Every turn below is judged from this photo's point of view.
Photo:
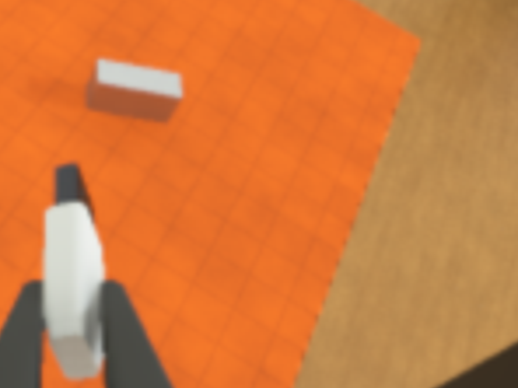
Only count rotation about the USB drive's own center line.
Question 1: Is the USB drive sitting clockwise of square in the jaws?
no
